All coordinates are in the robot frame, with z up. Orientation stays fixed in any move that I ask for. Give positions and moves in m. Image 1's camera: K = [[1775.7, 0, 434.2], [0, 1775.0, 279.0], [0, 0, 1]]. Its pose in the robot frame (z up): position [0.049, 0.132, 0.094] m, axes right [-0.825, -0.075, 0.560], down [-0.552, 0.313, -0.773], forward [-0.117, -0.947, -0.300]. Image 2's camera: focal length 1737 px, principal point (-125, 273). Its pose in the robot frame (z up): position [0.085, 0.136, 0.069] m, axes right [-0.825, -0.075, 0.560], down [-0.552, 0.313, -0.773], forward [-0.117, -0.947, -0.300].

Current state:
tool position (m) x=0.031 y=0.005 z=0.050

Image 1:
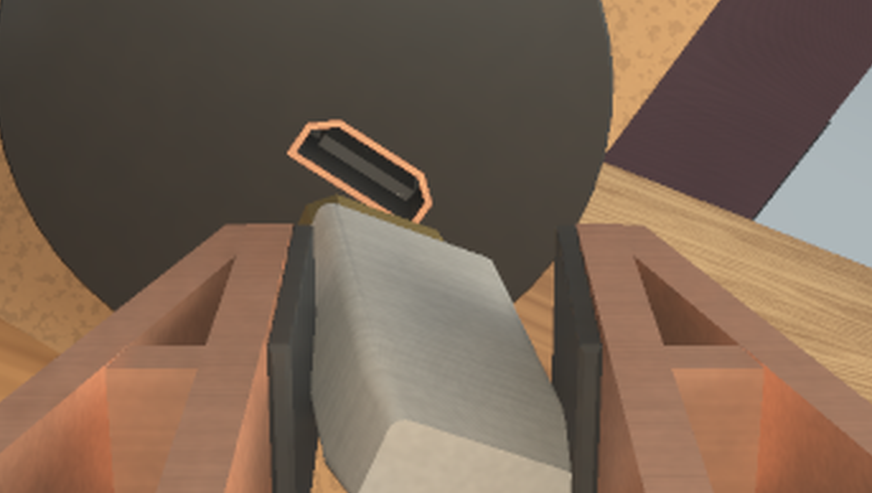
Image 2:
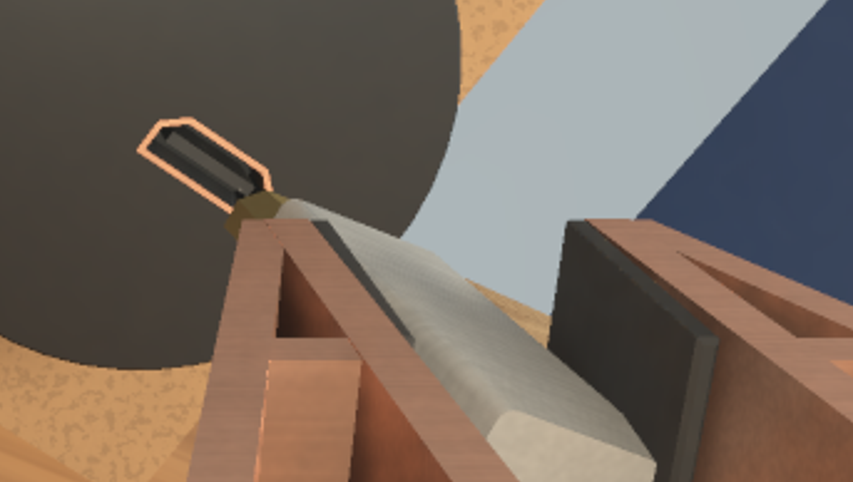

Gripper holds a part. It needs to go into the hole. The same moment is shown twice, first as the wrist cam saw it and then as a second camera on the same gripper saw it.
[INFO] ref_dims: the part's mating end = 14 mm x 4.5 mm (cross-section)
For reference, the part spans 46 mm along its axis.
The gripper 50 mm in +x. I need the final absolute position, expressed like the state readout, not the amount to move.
x=0.081 y=0.005 z=0.050
